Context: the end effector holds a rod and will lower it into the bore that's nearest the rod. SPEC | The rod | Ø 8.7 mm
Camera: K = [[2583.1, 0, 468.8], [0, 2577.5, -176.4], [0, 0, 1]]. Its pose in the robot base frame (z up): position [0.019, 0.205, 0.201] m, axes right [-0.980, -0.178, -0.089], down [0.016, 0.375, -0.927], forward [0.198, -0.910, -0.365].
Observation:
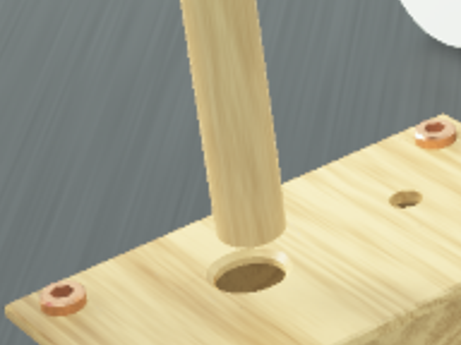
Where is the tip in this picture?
(251, 226)

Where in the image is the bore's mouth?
(249, 270)

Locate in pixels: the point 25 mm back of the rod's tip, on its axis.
(226, 53)

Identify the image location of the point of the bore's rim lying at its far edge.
(246, 251)

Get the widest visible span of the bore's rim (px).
73 px

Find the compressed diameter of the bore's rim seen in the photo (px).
37 px

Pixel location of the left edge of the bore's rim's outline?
(212, 275)

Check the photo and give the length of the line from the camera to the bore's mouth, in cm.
32.9 cm

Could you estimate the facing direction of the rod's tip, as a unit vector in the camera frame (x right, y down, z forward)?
[0.08, 0.89, 0.45]

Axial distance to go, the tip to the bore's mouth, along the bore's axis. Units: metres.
0.0078 m

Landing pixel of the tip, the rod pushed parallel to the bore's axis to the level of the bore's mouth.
(258, 281)

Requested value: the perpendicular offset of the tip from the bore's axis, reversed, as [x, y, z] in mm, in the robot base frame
[1.9, -2.5, 0.0]

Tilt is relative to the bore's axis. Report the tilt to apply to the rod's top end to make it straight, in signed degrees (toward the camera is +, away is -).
-5°

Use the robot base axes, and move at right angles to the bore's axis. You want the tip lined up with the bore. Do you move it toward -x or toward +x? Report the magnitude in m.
+x, 0.0019 m

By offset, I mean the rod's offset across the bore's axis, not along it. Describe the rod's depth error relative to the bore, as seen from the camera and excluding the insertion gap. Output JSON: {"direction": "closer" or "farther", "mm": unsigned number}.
{"direction": "closer", "mm": 3.0}

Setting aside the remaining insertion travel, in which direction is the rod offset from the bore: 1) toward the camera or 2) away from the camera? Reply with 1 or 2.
1

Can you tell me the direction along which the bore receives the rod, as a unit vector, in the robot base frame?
[0.00, 0.00, -1.00]
